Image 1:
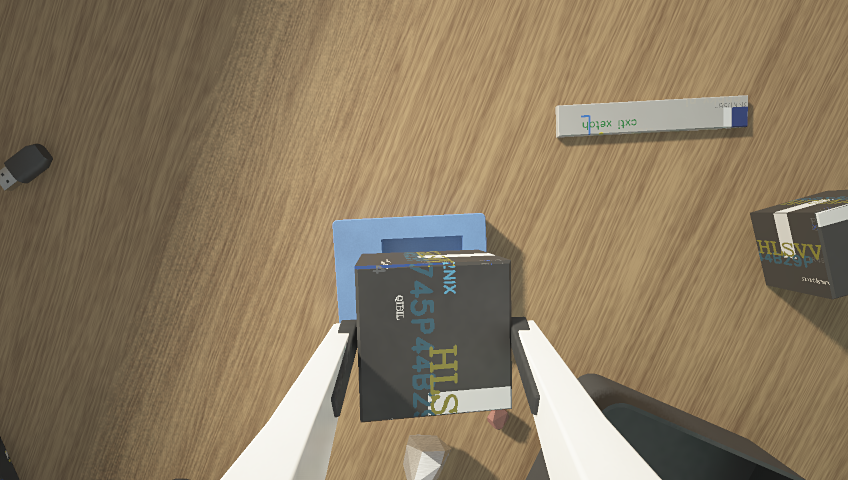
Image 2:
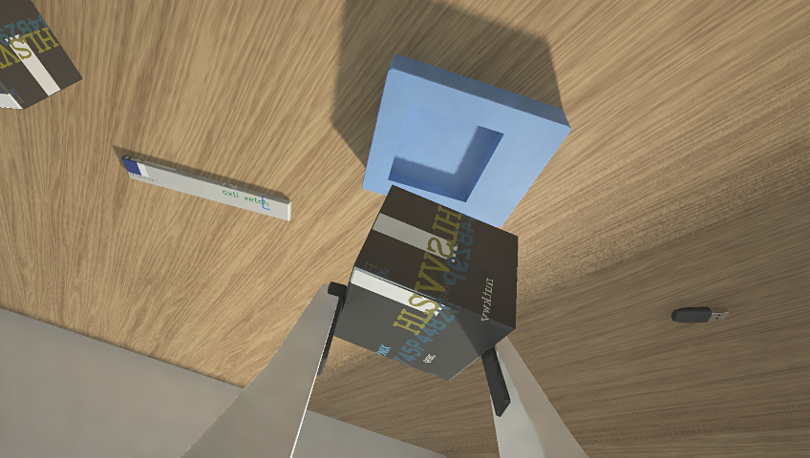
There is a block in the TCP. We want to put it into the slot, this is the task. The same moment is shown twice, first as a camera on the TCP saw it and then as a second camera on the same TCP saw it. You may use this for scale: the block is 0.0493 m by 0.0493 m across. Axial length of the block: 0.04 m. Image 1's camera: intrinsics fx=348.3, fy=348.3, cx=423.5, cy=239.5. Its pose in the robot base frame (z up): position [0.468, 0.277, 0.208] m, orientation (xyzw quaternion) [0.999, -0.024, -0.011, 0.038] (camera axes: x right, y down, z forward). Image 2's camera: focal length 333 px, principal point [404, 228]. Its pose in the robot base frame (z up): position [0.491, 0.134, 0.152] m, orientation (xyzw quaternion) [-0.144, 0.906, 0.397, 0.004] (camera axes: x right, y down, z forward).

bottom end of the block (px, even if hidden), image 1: [422, 308]
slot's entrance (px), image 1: [423, 277]
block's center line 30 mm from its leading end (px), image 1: [432, 331]
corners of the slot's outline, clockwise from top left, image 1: [381, 239], [462, 235], [466, 315], [385, 319]
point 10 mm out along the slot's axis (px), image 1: [423, 280]
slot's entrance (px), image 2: [441, 158]
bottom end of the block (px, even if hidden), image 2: [432, 248]
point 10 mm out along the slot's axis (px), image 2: [440, 169]
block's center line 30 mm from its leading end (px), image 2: [416, 309]
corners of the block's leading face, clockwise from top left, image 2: [394, 185], [514, 235], [462, 296], [368, 259]
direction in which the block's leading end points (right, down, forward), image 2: [0.26, -0.68, 0.69]
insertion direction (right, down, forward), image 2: [0.12, -0.72, 0.68]
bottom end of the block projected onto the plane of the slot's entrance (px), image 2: [440, 156]
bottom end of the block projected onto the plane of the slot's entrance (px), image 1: [425, 279]

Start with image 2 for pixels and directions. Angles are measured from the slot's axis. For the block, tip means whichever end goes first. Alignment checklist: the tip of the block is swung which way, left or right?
right

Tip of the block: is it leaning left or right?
Right.

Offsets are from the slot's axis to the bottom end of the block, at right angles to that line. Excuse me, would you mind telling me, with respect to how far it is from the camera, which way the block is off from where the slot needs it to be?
Too near the camera

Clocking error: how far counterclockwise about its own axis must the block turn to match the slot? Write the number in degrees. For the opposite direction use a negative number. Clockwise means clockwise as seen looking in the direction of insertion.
1

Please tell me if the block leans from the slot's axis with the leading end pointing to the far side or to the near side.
far side

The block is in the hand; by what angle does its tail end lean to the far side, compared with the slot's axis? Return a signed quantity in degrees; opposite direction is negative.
-2

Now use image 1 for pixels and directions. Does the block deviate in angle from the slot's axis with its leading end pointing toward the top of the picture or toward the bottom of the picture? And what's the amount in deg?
down, 1°
